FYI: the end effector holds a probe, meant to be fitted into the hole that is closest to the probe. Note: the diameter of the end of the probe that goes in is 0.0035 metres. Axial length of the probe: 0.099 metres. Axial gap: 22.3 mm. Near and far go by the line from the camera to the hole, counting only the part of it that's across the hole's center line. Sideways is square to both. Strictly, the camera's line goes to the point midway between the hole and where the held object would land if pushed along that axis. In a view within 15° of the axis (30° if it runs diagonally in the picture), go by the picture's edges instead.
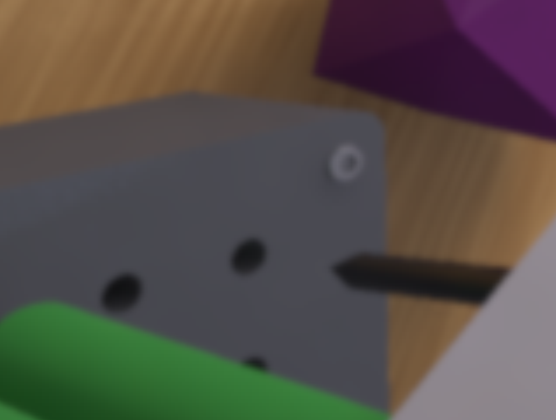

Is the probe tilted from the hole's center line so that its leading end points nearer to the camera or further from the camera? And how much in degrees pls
Further, 3°

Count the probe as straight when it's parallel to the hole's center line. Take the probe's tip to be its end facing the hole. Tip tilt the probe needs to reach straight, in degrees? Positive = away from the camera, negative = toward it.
-3°

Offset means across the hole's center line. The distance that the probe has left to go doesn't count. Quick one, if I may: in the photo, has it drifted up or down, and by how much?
Up, 0.9 mm

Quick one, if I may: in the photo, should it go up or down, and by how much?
Down, 0.9 mm

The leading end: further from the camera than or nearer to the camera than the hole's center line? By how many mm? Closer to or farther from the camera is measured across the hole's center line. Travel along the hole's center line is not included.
Nearer, 3.5 mm

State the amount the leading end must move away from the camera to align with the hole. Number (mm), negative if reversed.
3.5
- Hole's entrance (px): (249, 257)
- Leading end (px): (333, 267)
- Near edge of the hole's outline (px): (233, 253)
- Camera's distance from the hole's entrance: 18.5 cm
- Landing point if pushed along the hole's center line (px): (223, 241)
